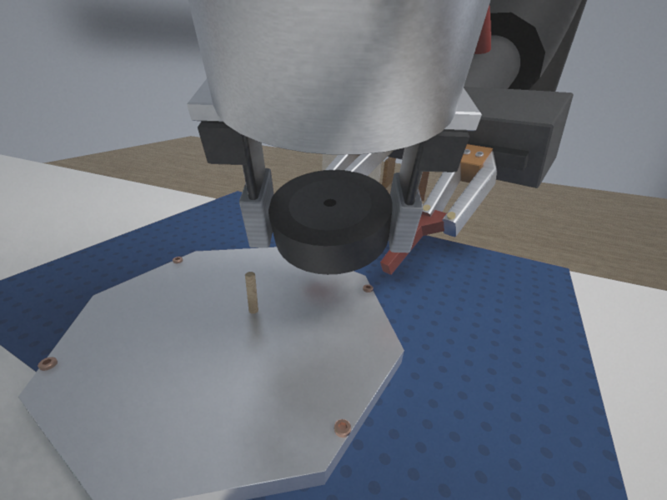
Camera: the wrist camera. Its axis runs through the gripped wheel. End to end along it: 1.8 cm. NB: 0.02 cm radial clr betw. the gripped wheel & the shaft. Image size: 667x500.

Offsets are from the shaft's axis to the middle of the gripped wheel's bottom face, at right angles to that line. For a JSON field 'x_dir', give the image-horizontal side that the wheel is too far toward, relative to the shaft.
right

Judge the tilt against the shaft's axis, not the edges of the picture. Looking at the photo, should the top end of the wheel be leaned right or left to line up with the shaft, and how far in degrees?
Right, 7°

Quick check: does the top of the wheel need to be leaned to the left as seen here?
No.

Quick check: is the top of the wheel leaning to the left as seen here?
Yes.

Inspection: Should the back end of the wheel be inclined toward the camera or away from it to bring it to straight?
The back end should be inclined 16° away from the camera.

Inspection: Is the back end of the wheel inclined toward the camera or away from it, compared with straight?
The back end is inclined 16° toward the camera.

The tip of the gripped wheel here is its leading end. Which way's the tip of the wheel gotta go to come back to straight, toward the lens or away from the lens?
Toward
